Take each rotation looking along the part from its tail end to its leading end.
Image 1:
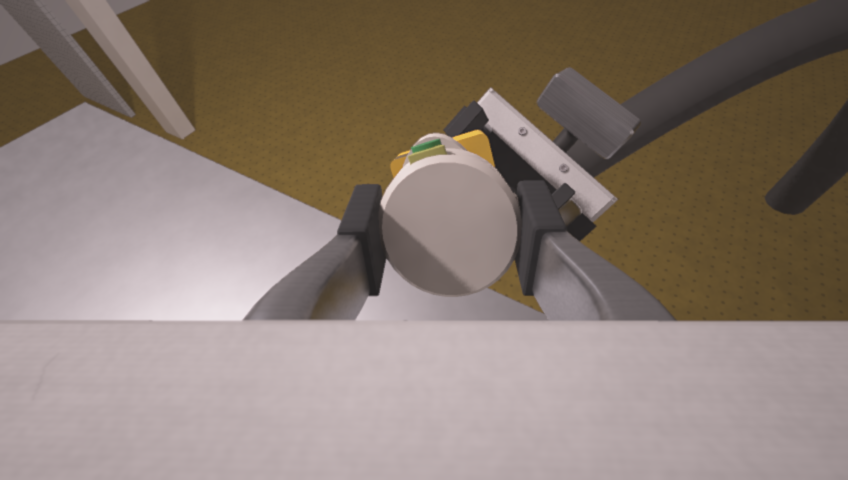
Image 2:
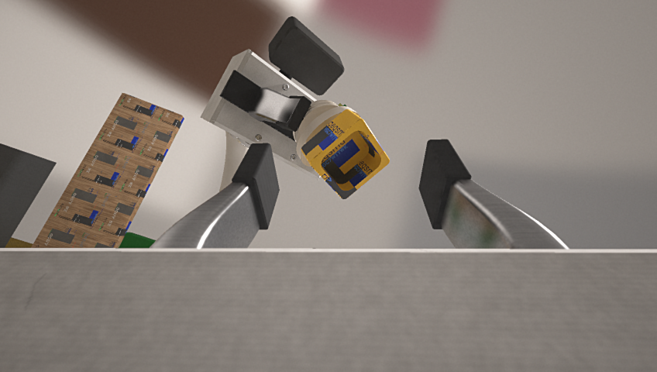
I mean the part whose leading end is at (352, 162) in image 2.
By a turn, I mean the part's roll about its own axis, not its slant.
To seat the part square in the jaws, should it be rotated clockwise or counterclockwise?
clockwise
